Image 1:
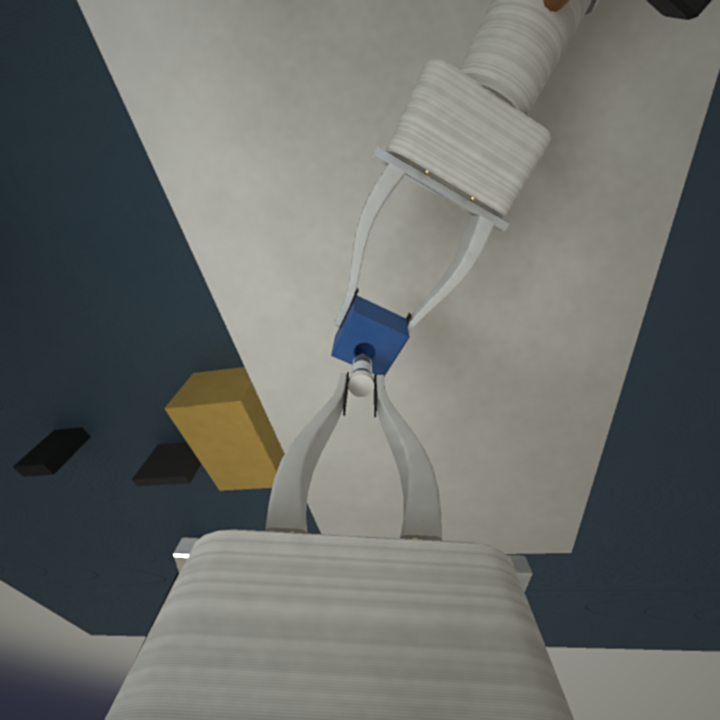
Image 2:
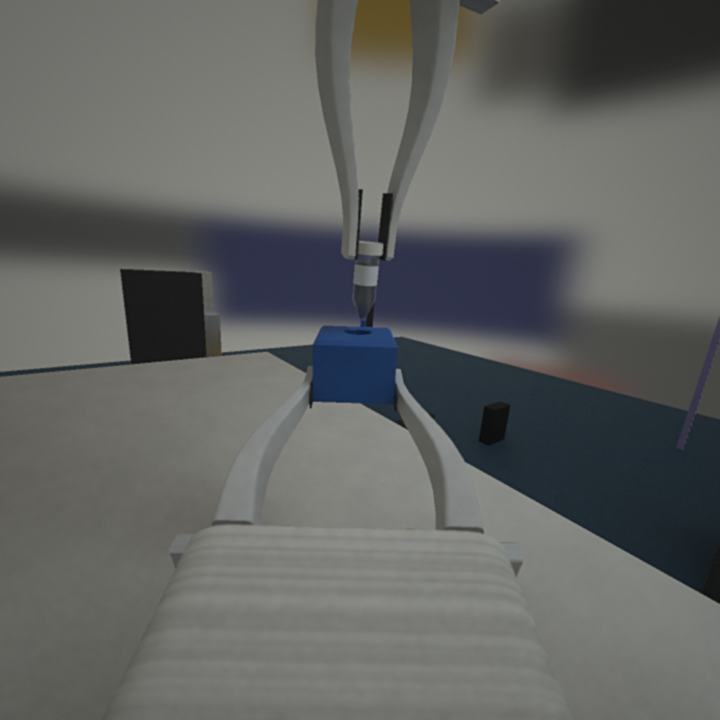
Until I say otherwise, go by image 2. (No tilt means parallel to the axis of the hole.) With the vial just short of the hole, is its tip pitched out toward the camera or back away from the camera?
Back away from the camera
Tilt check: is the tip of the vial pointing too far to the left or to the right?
left
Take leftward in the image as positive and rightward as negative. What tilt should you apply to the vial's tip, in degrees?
-3°
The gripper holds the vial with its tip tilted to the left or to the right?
The tip is tilted to the left.
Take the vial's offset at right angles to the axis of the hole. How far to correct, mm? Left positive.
1.8 mm
